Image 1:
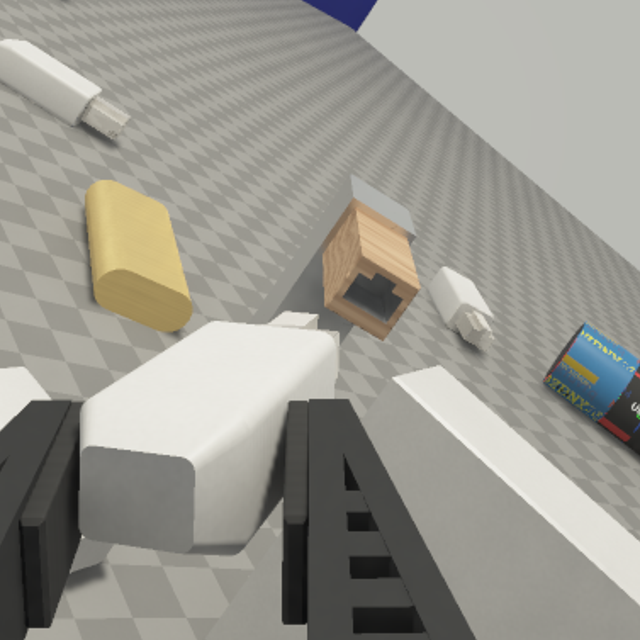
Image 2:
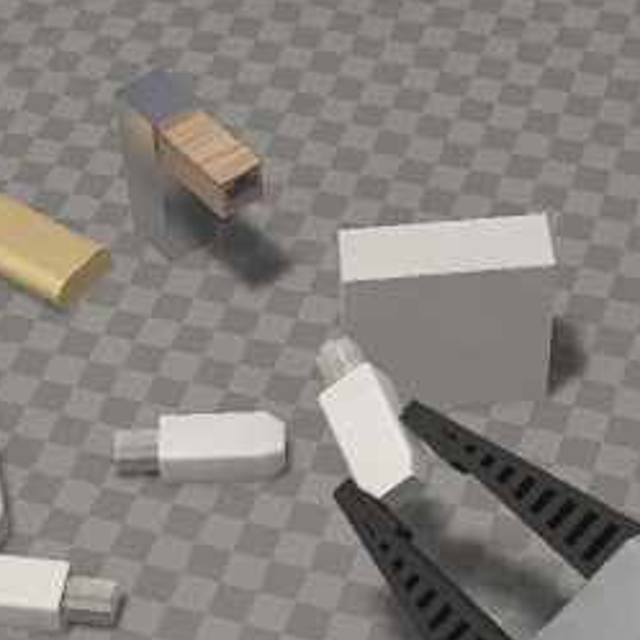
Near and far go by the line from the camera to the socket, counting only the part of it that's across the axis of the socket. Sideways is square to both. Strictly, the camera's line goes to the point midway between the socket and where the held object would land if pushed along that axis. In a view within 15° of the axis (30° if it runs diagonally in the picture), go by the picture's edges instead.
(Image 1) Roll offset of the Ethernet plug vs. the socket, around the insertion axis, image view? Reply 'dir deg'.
ccw 32
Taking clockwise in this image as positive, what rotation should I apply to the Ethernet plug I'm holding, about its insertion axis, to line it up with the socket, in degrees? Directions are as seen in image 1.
+32°
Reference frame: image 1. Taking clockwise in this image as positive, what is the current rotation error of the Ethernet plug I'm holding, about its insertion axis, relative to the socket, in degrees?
-32°
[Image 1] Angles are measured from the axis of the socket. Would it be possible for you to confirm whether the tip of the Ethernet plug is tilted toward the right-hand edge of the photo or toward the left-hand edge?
It is tilted toward the right-hand edge.
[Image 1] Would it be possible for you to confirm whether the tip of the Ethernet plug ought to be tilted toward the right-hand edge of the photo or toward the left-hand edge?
It ought to be tilted toward the left-hand edge.
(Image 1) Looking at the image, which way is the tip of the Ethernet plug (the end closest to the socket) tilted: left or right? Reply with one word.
right
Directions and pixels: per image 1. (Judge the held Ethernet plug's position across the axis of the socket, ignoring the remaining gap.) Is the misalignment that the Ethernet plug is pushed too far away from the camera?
No
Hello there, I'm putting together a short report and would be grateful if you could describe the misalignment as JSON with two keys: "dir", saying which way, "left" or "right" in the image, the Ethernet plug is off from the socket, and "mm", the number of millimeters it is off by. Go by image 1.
{"dir": "left", "mm": 13.5}
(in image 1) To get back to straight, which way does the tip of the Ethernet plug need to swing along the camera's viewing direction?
Toward the camera
